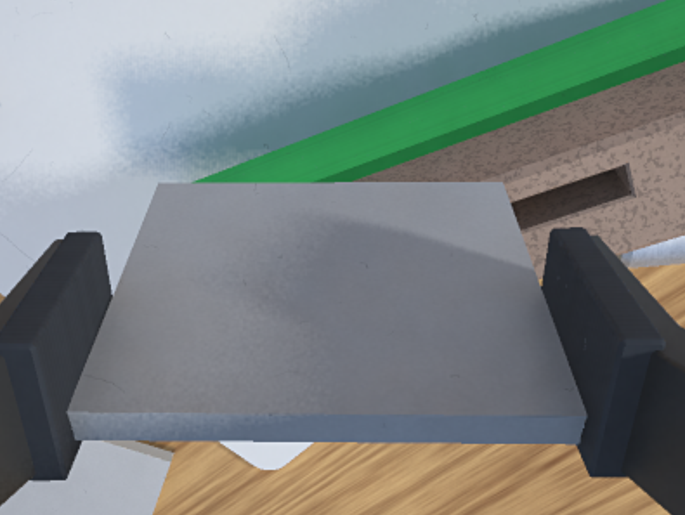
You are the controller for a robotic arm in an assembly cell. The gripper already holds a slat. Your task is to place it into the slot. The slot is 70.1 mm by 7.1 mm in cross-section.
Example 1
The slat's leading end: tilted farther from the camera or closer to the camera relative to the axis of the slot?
closer
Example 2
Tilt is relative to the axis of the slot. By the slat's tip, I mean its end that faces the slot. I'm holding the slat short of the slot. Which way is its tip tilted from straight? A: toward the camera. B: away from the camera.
A
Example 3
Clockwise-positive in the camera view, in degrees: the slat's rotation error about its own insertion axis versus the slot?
22.2°
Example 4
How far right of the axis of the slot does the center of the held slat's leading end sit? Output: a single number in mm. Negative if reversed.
-27.1
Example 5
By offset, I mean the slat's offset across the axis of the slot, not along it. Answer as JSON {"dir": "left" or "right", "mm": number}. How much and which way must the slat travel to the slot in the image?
{"dir": "right", "mm": 27.1}
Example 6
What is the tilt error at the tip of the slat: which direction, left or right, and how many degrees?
Left, 1.8°
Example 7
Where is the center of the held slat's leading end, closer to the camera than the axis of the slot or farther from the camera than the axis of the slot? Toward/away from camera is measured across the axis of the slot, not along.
closer
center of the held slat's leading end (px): (329, 194)
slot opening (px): (463, 235)
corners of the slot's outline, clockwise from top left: (308, 271), (626, 165), (632, 195), (320, 296)
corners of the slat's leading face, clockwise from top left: (158, 182), (502, 181), (499, 205), (162, 205)
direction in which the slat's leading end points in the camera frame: [0.02, -0.61, 0.80]
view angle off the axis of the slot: 27.8°
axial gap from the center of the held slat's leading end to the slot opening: 7.9 mm
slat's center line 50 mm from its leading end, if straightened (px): (312, 335)
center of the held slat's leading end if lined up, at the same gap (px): (466, 252)
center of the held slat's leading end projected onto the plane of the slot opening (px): (331, 178)
